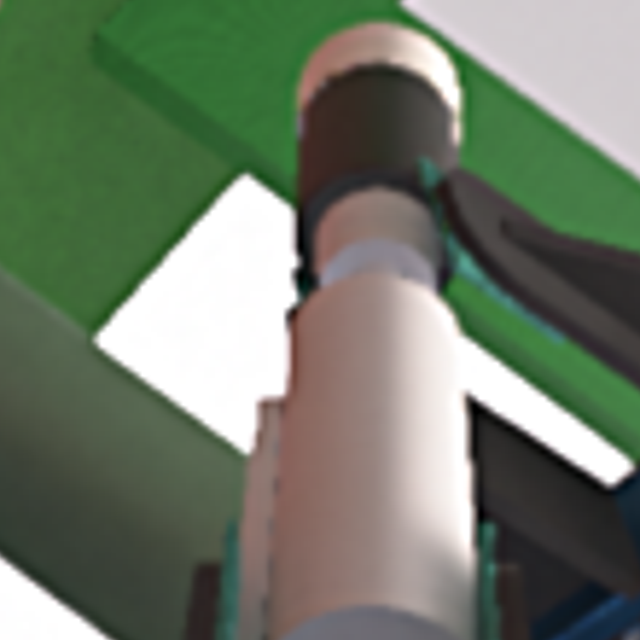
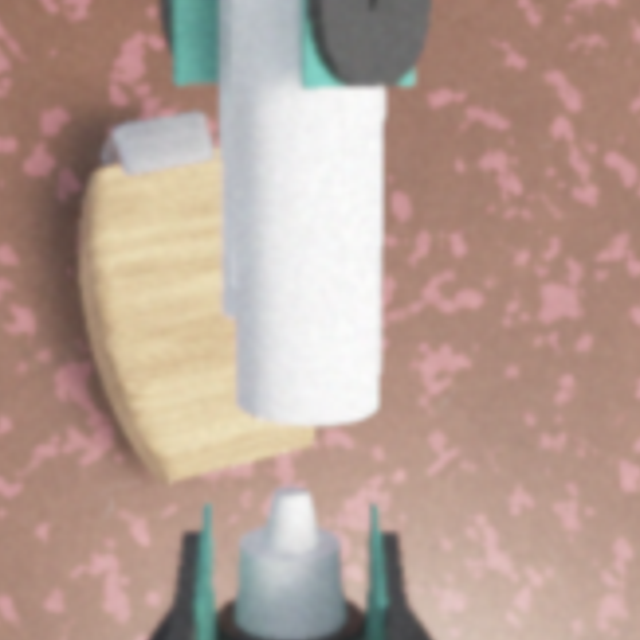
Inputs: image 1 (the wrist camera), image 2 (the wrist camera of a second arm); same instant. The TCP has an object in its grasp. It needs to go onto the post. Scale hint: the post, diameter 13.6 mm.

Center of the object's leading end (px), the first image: [372, 346]
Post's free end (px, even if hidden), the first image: [377, 321]
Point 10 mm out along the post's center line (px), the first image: [377, 374]
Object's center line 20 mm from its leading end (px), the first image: [372, 466]
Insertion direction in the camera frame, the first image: [0.01, -0.49, 0.87]
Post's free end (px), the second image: [290, 492]
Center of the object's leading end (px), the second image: [306, 405]
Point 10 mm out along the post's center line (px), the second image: [290, 412]
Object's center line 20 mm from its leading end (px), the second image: [307, 241]
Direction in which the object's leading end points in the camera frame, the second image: [0.00, 0.97, 0.23]
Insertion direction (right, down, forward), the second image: [0.00, 0.97, 0.23]
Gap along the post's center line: 10.1 mm
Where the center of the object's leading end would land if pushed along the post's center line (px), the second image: [306, 484]
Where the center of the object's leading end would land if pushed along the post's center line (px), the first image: [372, 293]
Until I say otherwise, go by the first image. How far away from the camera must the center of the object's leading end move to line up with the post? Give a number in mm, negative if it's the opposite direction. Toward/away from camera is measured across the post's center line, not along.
3.3
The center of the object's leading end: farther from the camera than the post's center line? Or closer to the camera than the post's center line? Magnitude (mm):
3.3 mm closer
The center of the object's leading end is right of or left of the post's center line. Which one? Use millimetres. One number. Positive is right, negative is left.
-0.5
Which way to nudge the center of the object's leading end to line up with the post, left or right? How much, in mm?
0.5 mm right
